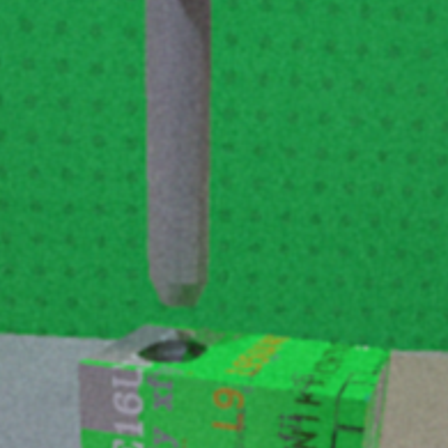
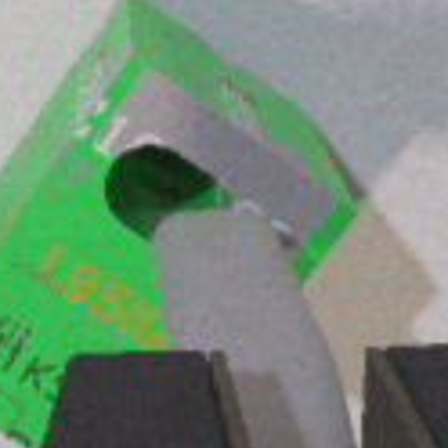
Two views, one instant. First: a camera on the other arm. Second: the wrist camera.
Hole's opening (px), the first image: (173, 351)
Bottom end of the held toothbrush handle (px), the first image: (178, 302)
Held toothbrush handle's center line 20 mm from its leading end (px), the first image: (178, 168)
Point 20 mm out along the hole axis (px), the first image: (175, 218)
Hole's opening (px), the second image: (168, 201)
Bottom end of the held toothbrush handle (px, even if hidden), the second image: (210, 236)
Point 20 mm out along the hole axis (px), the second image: (176, 262)
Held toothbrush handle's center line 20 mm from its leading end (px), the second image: (231, 303)
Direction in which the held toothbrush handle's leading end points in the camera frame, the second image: [-0.01, -0.35, 0.94]
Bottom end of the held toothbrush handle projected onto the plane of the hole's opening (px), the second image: (206, 217)
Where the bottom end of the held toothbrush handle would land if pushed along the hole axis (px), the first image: (177, 344)

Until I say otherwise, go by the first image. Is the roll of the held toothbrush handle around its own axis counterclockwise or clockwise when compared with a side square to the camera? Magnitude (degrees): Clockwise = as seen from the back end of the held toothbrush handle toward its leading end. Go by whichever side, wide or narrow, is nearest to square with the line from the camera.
16.0° counterclockwise

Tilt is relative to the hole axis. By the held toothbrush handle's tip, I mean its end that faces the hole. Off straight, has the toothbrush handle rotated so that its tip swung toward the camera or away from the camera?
Toward the camera

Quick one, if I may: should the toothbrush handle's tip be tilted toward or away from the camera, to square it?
Away

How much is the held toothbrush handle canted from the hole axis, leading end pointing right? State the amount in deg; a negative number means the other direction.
0.9

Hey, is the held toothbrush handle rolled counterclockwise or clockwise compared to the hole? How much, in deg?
35.8° counterclockwise

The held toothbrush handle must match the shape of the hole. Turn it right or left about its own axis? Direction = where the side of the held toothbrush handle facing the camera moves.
Left

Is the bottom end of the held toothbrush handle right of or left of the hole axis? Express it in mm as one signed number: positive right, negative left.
0.6

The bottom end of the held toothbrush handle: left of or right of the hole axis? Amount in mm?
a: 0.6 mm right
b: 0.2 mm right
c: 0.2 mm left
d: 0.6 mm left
a

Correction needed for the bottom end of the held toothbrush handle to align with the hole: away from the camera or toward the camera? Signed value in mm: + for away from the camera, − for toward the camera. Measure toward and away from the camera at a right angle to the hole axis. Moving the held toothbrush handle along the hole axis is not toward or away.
-4.3

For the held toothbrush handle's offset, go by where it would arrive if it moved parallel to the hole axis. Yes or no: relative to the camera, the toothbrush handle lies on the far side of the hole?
Yes

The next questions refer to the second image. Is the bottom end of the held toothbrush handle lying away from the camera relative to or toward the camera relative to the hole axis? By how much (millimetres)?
2.4 mm away
